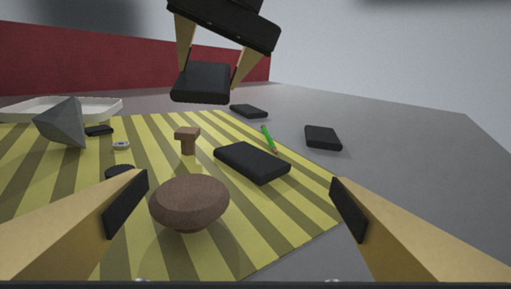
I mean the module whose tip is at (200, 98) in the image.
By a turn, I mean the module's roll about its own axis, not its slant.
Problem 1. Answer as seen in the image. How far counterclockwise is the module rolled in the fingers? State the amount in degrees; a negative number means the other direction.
18
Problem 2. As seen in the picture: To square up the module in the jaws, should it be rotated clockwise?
yes
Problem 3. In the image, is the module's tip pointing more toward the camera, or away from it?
toward
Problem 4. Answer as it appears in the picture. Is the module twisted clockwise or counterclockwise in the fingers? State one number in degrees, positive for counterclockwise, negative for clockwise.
18
